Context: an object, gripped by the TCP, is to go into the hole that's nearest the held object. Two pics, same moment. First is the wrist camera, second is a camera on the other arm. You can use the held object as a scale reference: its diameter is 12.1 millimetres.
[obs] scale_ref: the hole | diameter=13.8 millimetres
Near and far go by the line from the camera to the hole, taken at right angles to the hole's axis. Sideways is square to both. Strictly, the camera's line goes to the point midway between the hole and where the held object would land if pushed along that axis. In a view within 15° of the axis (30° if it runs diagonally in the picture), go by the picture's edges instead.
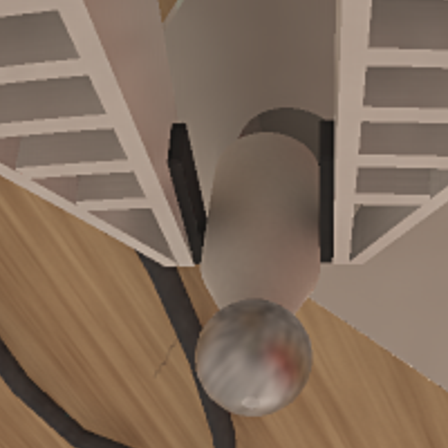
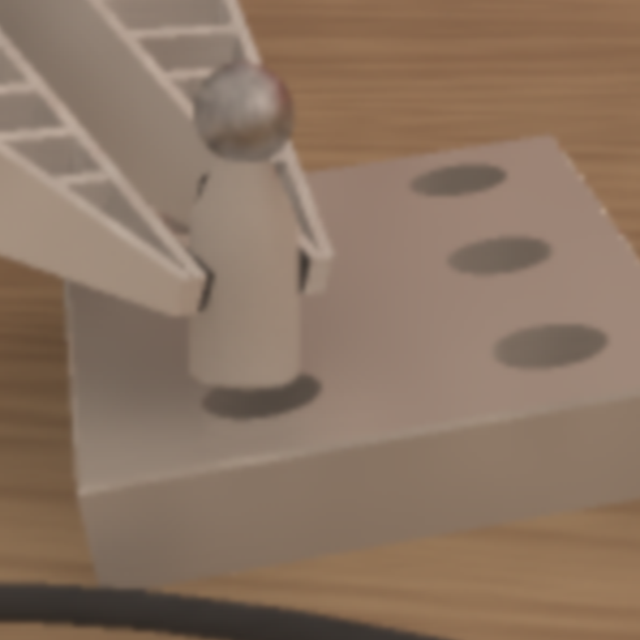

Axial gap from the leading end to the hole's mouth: 3.3 mm
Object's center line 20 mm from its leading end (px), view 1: (258, 289)
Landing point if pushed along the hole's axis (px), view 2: (248, 402)
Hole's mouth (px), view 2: (262, 395)

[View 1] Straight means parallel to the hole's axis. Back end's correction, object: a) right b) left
b

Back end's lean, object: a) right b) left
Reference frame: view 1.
a
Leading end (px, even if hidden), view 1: (267, 173)
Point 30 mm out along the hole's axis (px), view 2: (213, 139)
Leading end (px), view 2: (243, 375)
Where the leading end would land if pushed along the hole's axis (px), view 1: (274, 158)

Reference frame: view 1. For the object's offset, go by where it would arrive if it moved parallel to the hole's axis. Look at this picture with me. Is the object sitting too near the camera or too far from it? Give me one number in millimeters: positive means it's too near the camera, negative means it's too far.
-1.1 mm

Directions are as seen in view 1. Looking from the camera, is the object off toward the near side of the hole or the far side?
Far side

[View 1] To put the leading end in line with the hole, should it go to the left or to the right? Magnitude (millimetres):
Right, 2.0 mm

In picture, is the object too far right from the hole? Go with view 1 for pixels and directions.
No
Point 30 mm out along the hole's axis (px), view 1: (221, 325)
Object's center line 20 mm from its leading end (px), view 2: (244, 199)
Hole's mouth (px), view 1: (293, 158)

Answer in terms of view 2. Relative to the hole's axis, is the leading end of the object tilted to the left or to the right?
Left

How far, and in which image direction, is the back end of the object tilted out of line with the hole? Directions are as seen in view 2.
11° to the right
